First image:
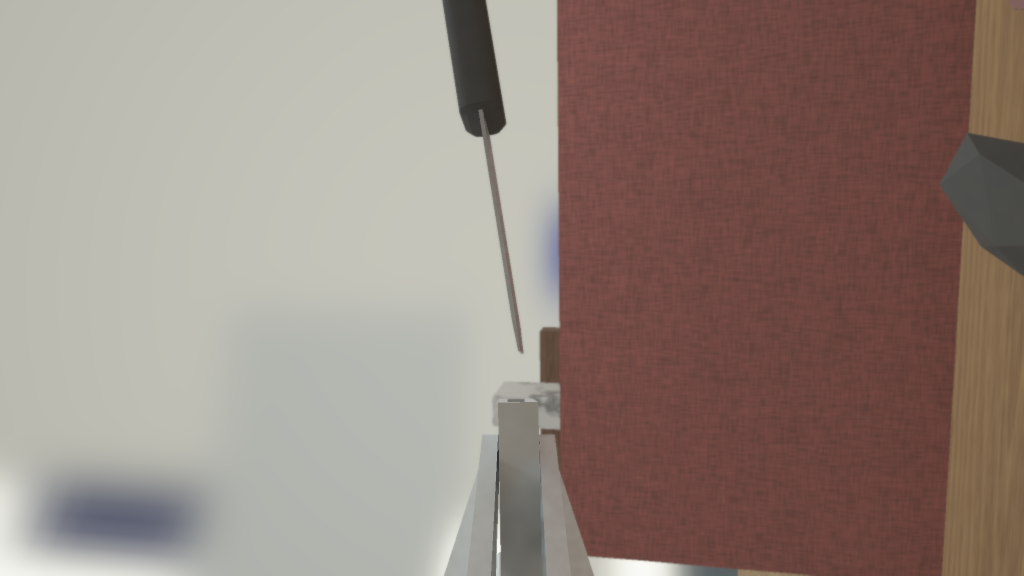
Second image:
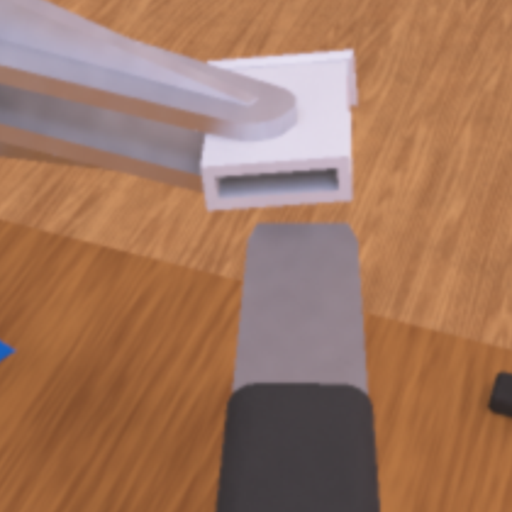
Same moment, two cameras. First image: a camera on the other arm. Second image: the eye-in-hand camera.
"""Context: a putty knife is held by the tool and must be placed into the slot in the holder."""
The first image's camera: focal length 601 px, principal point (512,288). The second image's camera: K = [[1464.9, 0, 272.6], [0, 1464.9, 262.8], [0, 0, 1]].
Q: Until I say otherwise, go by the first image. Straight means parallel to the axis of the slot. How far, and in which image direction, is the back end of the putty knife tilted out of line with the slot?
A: 8° to the left
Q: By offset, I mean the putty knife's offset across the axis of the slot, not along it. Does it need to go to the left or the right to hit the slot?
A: left
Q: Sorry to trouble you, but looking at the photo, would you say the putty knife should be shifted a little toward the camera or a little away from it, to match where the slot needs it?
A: toward
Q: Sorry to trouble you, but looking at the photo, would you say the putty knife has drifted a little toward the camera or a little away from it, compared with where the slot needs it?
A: away
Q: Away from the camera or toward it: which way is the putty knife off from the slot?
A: away
